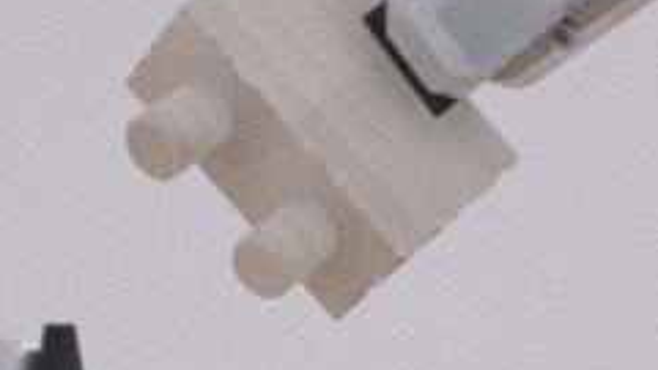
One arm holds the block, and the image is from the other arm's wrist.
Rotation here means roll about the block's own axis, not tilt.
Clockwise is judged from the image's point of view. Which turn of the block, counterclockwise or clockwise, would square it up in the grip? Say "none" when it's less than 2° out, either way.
clockwise
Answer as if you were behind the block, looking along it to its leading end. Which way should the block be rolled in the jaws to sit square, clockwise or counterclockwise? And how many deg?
counterclockwise, 7°
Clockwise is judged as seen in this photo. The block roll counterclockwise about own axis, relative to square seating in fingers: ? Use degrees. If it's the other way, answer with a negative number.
7
